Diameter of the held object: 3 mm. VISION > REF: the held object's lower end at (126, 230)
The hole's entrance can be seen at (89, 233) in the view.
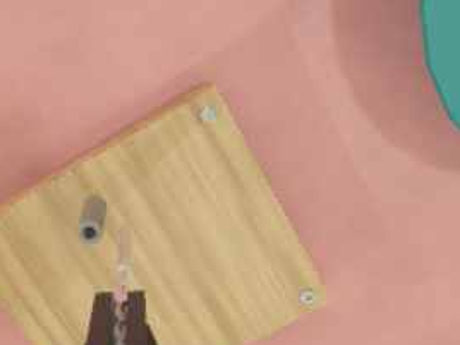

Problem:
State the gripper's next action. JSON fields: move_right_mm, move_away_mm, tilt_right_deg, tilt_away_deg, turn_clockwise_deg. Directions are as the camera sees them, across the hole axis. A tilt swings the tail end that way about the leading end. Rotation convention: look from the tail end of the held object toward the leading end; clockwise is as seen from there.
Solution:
{"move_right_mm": -8.7, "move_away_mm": 2.6, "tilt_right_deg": 0, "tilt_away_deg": 0, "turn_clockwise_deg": 0}
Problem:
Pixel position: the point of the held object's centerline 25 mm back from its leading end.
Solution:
(123, 270)
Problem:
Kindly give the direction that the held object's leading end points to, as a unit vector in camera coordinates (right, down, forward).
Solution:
[-0.03, -0.36, 0.93]
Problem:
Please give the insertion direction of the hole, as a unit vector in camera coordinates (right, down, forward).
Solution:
[-0.03, -0.36, 0.93]
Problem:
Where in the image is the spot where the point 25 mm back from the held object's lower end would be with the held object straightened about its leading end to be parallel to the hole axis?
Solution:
(123, 270)
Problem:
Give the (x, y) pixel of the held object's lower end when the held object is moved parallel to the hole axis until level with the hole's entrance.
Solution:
(126, 228)
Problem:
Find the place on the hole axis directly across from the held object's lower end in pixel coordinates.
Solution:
(89, 235)
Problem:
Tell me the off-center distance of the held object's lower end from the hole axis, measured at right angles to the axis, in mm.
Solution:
9.1
